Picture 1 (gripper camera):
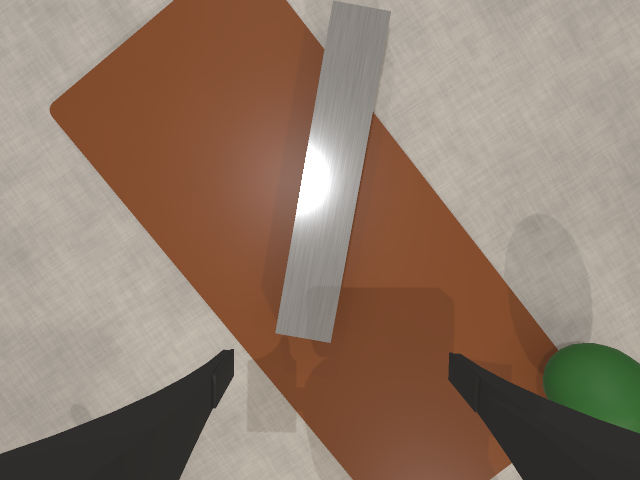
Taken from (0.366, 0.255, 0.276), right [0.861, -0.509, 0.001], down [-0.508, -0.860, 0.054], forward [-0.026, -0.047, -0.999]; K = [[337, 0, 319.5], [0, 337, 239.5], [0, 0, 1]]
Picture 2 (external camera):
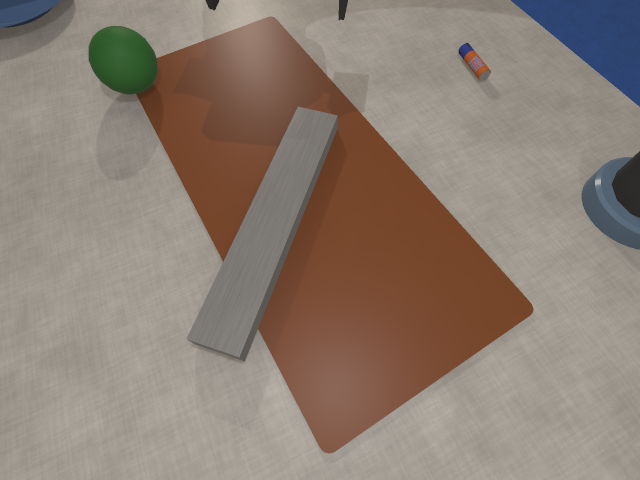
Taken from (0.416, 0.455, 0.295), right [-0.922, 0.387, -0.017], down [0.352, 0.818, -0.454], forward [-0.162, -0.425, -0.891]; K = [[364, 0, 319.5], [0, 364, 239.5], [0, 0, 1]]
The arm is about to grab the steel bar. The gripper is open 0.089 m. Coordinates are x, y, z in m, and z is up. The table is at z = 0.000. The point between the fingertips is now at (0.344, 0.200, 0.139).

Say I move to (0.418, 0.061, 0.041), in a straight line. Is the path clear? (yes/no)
no

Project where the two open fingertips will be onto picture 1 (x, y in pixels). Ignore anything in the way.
(457, 416) and (581, 418)

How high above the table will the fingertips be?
0.041 m

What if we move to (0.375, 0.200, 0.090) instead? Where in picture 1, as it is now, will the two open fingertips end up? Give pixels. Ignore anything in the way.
(303, 298) and (462, 300)

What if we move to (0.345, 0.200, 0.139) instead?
(235, 360) and (449, 364)

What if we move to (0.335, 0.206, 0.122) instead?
(220, 345) and (411, 348)

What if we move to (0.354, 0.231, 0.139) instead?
(215, 284) and (432, 287)
